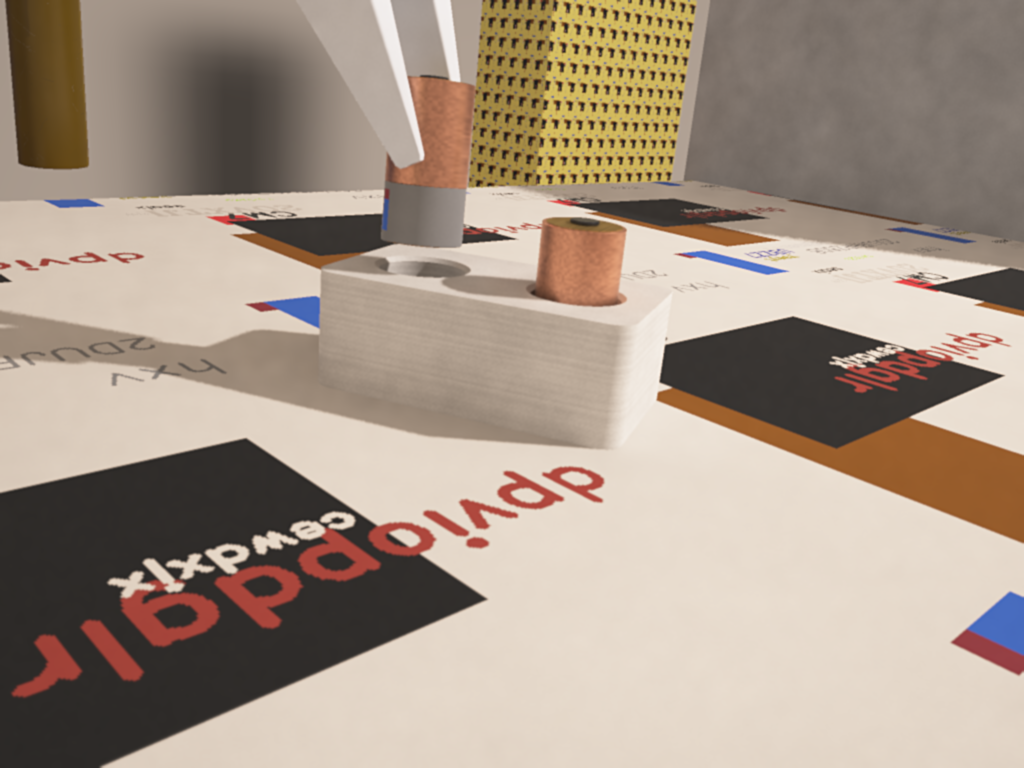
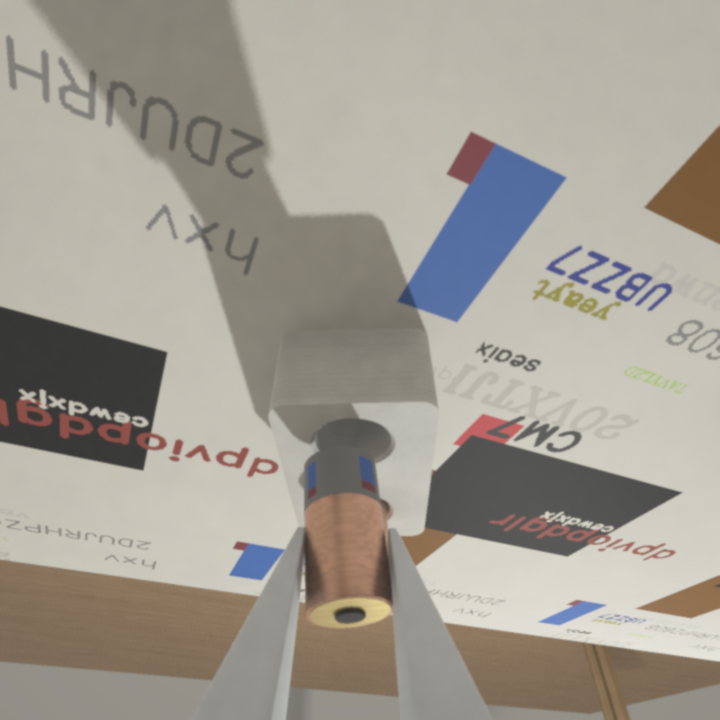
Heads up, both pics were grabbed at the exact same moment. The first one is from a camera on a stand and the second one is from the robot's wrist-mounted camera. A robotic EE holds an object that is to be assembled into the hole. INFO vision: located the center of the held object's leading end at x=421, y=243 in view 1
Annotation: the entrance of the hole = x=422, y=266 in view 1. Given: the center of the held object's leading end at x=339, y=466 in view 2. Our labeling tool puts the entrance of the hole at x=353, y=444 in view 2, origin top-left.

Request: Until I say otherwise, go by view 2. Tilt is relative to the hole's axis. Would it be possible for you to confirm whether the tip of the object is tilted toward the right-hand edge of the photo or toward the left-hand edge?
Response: It is tilted toward the left-hand edge.

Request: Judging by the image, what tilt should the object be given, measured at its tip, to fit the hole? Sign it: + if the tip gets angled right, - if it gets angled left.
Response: 5°

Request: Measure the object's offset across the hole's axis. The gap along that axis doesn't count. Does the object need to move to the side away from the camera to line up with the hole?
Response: No

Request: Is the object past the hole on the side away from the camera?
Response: Yes

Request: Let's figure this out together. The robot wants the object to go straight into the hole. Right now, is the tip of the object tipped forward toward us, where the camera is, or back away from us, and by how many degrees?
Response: Back away from us, 2 degrees.

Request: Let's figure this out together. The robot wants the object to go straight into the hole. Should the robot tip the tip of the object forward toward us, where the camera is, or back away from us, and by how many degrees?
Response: Forward toward us, 2 degrees.

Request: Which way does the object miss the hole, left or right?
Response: left

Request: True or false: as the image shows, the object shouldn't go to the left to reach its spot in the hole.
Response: True
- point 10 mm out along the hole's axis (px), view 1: x=424, y=236
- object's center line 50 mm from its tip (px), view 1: x=434, y=80
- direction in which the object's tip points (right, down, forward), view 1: [-0.10, 0.97, 0.24]
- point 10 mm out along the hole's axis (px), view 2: x=352, y=467
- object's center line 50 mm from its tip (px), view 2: x=350, y=613
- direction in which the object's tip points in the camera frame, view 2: [-0.09, -0.69, 0.72]
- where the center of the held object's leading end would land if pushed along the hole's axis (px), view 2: x=340, y=446
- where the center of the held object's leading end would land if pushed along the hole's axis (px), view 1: x=419, y=269
